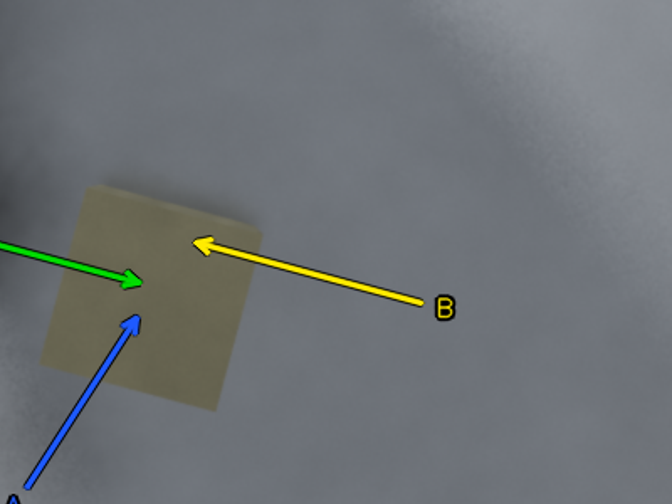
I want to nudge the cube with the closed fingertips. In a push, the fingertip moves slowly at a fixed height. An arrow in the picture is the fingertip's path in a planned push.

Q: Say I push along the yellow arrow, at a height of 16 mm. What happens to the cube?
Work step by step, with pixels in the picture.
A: The push goes from (421, 302) to (196, 242).
In the picture, it goes mostly left.
The center of mass is at (154, 290).
The push's line passes above the center of mass.
Pushing left, above the center of mass, turns it counterclockwise.
Answer: It slides, and turns counterclockwise by about 55° (seen from above).
